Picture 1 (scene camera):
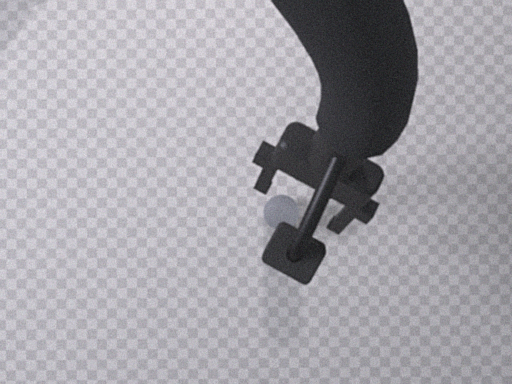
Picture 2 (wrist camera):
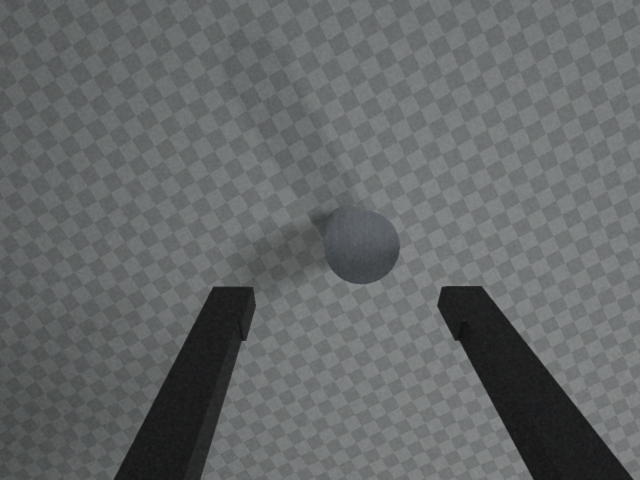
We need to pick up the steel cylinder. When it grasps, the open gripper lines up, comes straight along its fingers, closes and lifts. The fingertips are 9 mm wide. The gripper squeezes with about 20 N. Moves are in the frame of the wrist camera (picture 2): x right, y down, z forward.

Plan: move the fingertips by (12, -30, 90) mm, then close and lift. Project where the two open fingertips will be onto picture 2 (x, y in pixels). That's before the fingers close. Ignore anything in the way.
(301, 227) and (402, 227)

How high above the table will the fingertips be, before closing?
19 mm

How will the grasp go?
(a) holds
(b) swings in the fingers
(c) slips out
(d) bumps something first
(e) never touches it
a

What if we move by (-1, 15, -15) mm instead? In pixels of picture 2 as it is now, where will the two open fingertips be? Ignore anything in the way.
(242, 352) and (455, 351)

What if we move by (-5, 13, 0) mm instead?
(240, 329) and (424, 329)

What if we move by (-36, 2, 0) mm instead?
(159, 301) and (343, 300)

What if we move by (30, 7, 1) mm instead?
(335, 313) and (518, 313)
